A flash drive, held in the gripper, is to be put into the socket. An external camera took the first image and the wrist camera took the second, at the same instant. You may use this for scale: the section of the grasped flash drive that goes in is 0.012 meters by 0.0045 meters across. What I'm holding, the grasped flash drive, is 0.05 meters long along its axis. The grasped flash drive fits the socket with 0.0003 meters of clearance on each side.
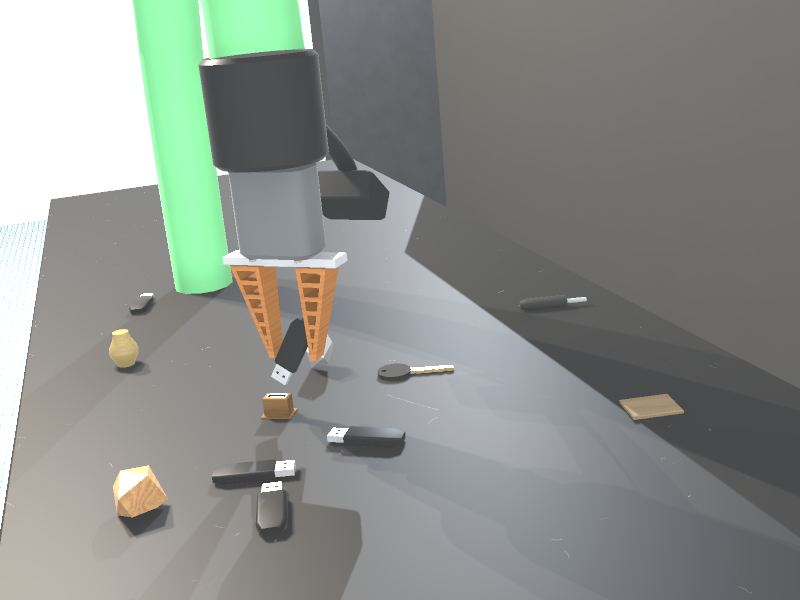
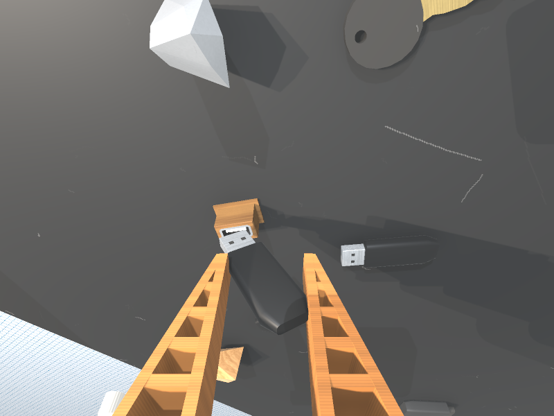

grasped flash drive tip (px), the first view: (279, 380)
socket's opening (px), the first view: (276, 395)
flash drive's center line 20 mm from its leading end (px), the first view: (289, 357)
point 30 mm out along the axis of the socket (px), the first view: (271, 356)
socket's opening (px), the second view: (236, 232)
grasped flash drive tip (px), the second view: (232, 237)
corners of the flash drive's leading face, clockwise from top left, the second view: (218, 237), (245, 229), (246, 237), (220, 246)
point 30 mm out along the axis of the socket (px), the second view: (228, 285)
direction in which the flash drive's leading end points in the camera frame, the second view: [-0.48, -0.45, 0.75]
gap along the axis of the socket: 9.4 mm
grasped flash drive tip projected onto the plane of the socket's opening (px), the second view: (235, 223)
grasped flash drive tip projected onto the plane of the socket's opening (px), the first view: (280, 392)

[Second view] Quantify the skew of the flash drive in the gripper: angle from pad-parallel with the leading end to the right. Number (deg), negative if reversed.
-29

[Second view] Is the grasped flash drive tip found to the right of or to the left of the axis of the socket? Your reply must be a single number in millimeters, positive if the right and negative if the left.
-1.1

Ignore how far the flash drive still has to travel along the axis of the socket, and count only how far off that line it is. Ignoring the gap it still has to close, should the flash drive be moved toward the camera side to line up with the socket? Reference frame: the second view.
No

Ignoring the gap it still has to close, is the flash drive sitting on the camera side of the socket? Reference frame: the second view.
Yes

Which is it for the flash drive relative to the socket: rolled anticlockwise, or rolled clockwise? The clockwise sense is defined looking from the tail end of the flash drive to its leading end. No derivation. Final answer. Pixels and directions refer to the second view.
clockwise

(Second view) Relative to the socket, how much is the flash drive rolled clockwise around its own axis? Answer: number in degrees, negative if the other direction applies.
11

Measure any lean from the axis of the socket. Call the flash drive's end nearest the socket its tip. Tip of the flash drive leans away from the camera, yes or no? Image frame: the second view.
Yes

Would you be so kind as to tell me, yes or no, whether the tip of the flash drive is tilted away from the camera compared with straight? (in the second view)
Yes

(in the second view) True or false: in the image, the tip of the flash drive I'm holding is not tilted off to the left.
False

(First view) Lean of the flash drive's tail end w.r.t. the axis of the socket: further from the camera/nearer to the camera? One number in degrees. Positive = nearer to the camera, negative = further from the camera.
11
